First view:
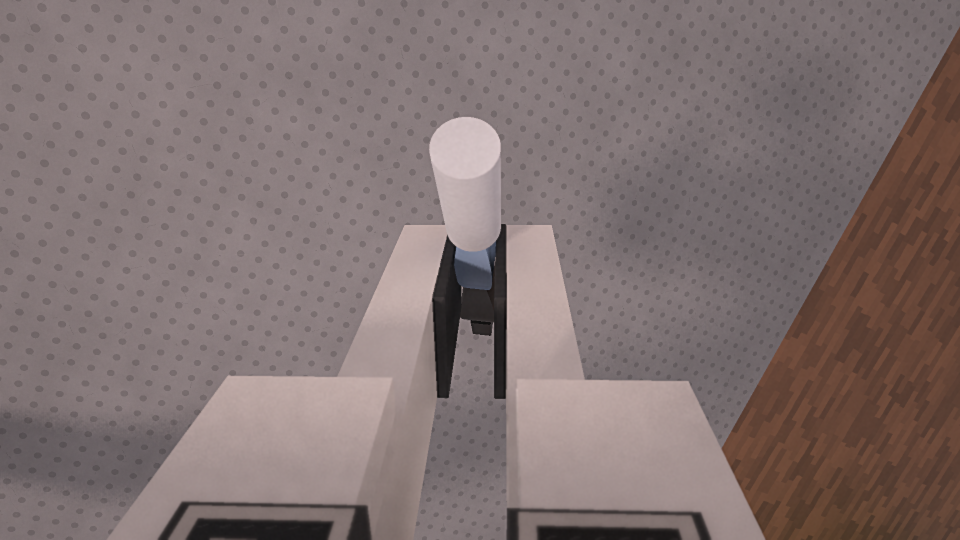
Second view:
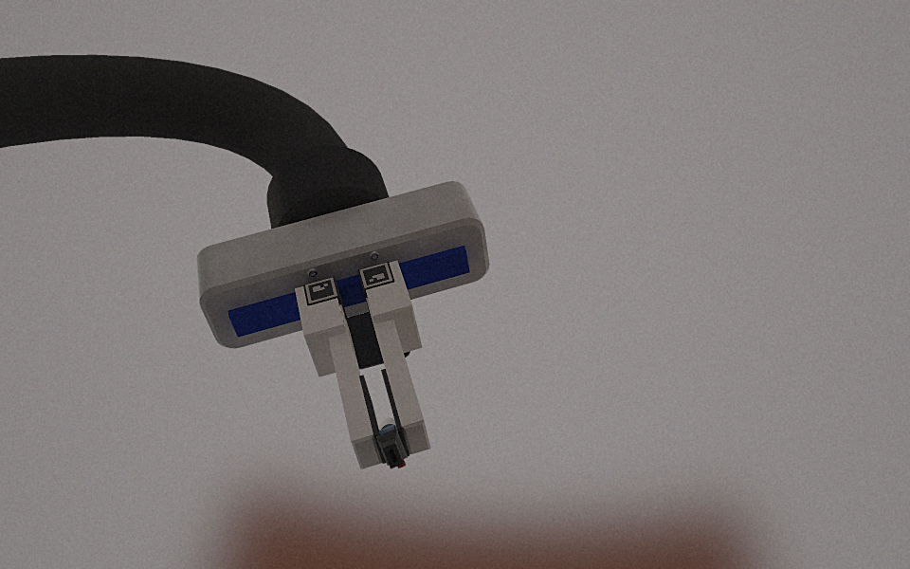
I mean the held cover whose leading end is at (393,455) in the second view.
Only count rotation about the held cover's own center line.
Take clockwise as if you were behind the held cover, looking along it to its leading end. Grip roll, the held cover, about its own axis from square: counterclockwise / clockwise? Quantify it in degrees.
Clockwise, 6 degrees
